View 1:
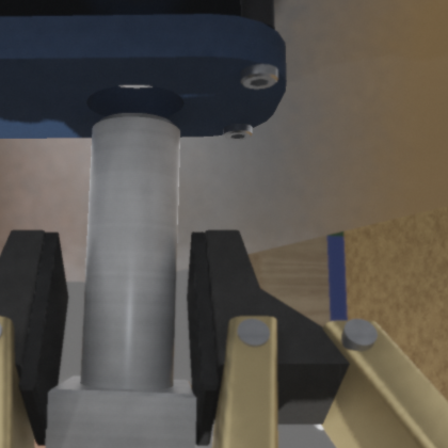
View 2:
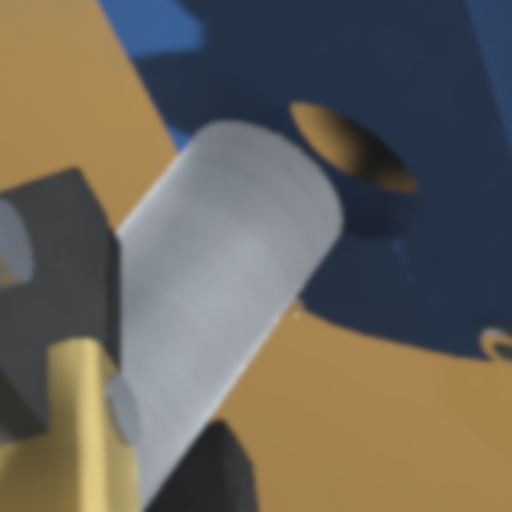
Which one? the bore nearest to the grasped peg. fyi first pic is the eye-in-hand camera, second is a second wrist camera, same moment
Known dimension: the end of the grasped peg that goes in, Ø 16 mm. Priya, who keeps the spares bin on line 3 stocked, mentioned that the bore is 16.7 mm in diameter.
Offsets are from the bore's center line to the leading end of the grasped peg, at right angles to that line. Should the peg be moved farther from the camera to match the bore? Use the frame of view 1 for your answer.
No
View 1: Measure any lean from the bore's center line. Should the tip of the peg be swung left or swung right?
It should be swung left.
